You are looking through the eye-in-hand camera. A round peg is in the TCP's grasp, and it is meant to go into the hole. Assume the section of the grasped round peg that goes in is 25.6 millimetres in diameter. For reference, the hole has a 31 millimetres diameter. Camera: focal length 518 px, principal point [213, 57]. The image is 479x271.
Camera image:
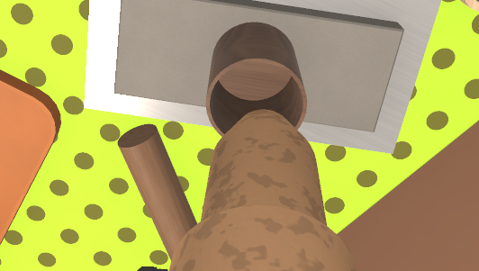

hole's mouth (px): [256, 105]
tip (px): [263, 134]
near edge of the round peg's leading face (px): [261, 109]
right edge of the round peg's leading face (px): [292, 133]
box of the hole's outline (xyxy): [209, 62, 302, 145]
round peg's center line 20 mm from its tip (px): [263, 177]
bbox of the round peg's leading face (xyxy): [235, 109, 292, 158]
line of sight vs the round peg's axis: 30°
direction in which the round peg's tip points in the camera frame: [0.09, -0.37, 0.92]
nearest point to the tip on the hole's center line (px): [259, 156]
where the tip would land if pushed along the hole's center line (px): [259, 86]
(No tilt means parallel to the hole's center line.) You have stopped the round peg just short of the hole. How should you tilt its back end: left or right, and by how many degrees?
Right, 2°
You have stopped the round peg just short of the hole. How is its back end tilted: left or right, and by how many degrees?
Left, 2°
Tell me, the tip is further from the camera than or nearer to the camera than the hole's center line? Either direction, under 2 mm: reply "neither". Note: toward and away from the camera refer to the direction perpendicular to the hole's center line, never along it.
nearer
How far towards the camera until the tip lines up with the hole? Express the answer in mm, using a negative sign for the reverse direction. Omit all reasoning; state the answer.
-6.8
